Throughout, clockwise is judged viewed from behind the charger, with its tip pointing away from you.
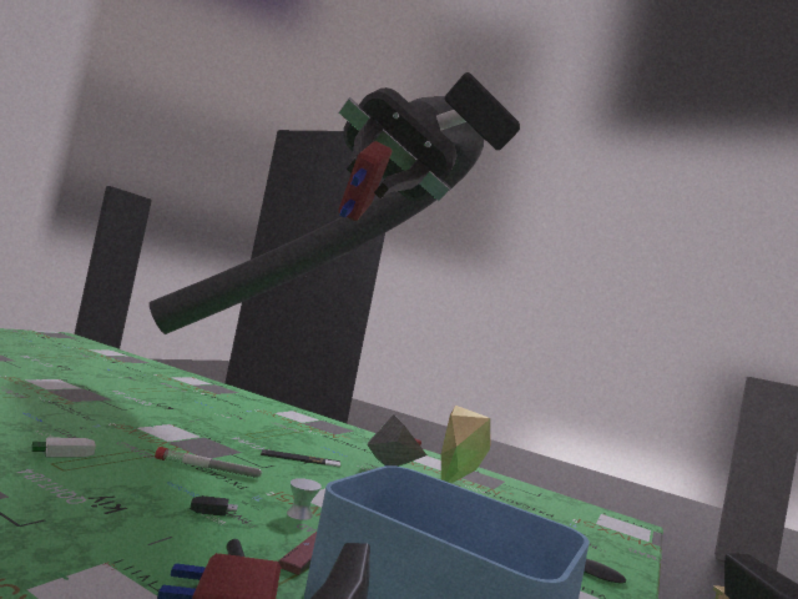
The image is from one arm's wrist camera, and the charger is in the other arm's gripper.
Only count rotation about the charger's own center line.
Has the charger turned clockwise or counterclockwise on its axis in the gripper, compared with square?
Clockwise
